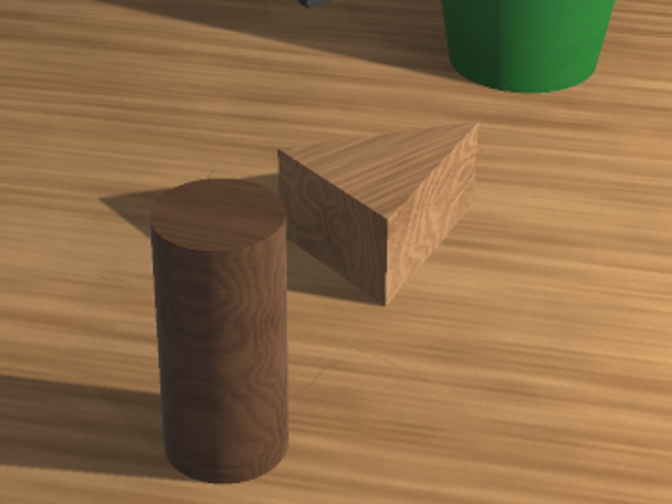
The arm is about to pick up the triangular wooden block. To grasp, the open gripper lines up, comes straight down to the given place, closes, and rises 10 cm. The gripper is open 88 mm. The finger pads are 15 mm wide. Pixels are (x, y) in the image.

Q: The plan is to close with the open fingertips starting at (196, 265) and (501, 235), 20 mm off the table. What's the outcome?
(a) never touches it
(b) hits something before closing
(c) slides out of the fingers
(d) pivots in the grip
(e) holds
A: c
